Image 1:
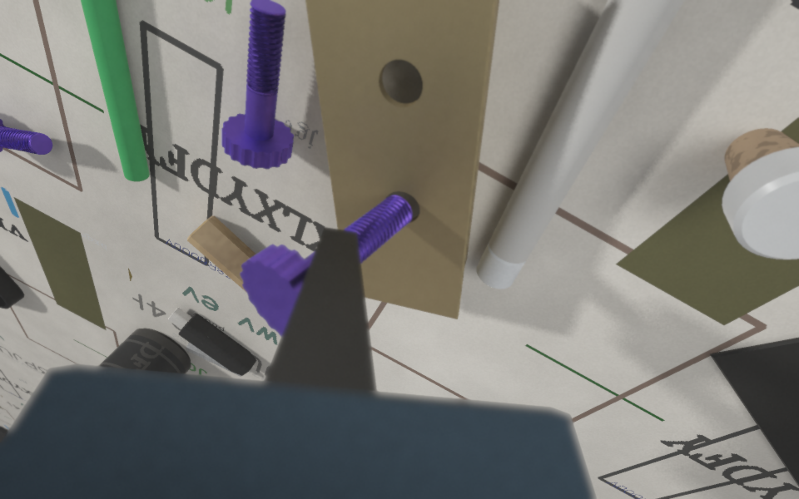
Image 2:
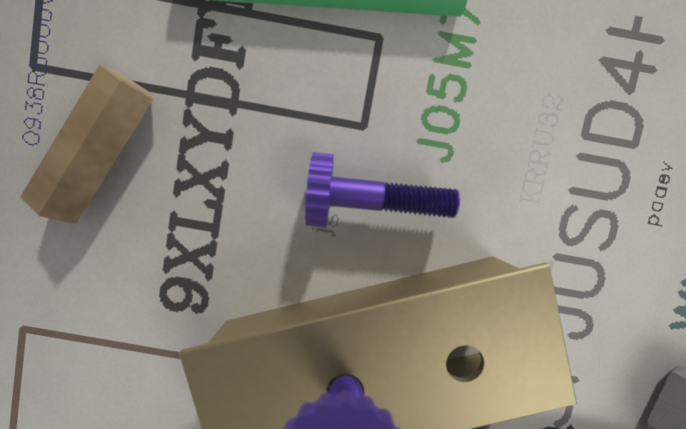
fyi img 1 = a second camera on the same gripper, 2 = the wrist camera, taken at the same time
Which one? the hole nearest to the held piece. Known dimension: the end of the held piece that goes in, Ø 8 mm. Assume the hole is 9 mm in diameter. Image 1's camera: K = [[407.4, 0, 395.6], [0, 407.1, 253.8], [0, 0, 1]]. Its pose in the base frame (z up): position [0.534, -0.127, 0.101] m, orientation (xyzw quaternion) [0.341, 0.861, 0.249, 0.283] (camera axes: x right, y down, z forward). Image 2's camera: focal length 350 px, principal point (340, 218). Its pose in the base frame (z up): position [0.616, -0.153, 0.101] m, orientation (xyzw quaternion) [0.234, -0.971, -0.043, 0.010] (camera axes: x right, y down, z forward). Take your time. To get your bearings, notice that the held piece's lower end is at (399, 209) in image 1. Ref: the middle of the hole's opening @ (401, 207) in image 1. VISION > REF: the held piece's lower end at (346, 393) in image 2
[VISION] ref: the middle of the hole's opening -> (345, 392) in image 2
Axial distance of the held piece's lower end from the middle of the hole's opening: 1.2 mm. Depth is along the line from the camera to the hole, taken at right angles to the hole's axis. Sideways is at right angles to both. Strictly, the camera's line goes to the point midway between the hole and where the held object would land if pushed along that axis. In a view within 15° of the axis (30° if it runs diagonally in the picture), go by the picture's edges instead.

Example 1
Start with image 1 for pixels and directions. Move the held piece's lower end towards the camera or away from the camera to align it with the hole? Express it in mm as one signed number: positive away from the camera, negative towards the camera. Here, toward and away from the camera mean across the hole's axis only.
0
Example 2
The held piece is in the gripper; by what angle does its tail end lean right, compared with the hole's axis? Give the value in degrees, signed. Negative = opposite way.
-15
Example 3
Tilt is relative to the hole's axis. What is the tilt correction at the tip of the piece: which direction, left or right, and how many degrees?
Left, 15°
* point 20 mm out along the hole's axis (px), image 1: (372, 260)
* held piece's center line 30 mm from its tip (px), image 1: (310, 279)
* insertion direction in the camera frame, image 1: [0.32, -0.62, 0.72]
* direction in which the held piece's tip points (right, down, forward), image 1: [0.57, -0.52, 0.64]
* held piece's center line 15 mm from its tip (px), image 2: (344, 417)
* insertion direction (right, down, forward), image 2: [0.00, -0.09, 1.00]
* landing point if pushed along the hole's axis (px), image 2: (345, 390)
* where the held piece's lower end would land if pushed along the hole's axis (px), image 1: (400, 206)
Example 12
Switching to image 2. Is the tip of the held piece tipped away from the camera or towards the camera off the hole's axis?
away
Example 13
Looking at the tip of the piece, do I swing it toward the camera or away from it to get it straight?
Toward
